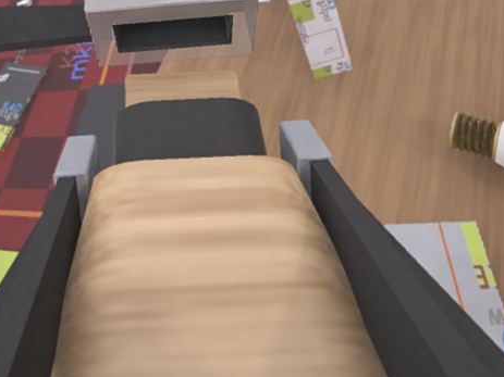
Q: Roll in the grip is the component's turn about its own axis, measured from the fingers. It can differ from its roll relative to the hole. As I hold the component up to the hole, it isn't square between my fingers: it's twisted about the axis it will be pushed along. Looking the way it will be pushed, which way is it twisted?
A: Clockwise
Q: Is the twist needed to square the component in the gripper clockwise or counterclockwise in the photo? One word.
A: counterclockwise
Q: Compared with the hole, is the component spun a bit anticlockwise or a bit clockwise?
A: clockwise
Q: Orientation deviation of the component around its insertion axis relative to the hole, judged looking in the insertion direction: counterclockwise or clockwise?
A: clockwise
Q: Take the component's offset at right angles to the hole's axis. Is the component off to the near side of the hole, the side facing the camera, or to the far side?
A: far
